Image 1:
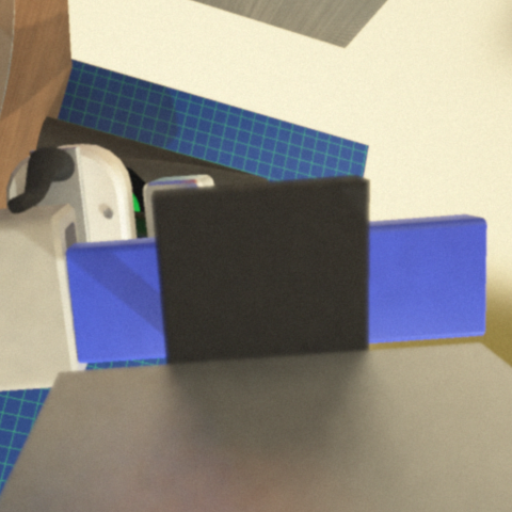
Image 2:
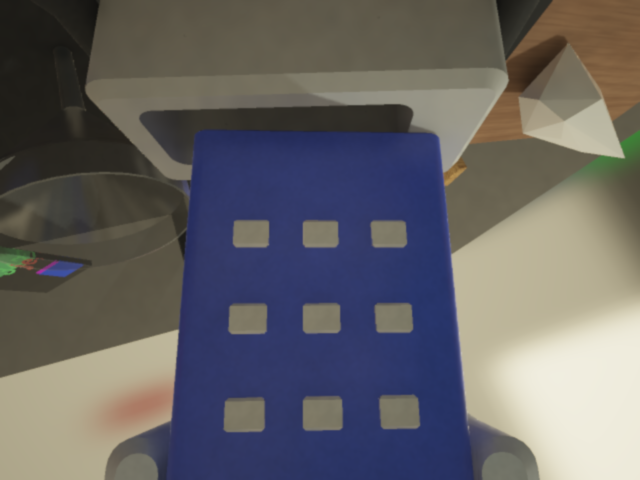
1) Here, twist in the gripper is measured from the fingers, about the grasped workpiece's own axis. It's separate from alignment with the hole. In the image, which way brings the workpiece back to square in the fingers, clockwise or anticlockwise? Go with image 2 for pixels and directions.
anticlockwise

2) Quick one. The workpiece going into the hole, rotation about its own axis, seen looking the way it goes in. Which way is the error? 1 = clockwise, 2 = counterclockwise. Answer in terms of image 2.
1

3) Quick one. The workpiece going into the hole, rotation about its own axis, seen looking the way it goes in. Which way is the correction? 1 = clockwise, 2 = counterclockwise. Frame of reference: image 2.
2

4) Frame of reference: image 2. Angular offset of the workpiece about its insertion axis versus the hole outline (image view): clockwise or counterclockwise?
clockwise

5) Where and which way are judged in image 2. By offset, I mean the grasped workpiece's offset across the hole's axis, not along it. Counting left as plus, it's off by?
-6.2 mm

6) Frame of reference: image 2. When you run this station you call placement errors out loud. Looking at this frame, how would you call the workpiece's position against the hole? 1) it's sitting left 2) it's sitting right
2

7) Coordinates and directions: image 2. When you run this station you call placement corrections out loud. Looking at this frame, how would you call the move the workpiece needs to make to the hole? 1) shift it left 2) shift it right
1

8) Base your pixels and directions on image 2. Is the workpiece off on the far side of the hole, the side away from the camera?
Yes

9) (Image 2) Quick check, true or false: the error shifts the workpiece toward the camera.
False
